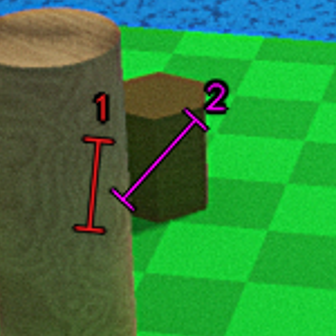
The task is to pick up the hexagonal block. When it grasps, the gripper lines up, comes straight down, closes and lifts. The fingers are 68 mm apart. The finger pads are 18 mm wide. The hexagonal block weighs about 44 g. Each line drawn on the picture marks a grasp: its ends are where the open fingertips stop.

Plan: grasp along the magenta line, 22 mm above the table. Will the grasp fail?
No
